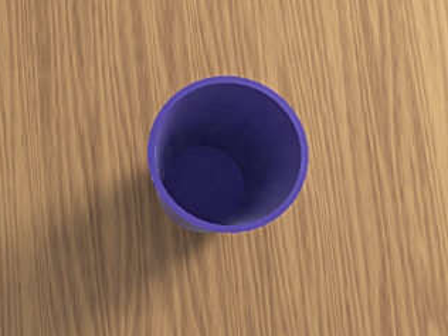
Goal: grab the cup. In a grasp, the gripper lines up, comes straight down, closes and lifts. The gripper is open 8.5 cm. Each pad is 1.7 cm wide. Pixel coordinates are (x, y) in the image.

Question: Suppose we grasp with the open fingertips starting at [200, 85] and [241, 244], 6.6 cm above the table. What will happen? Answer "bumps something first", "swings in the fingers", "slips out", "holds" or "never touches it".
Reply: holds
